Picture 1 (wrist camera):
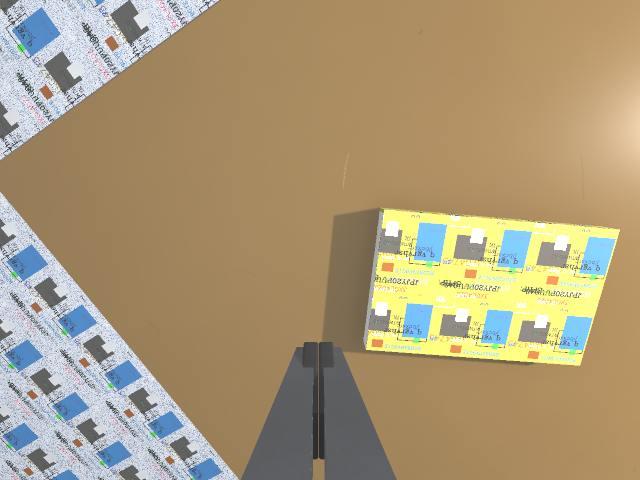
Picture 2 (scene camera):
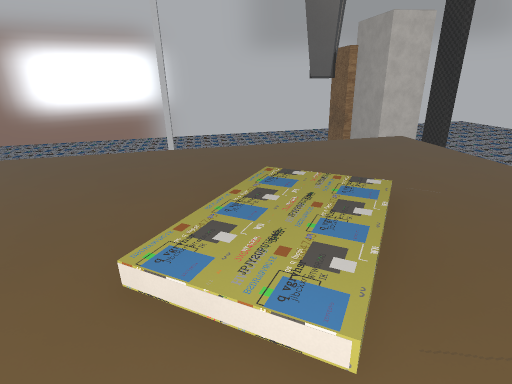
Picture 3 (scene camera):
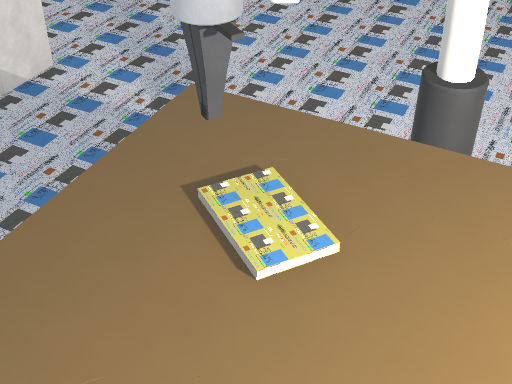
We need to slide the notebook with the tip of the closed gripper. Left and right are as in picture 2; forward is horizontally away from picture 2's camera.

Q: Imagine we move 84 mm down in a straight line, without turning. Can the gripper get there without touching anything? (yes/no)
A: no
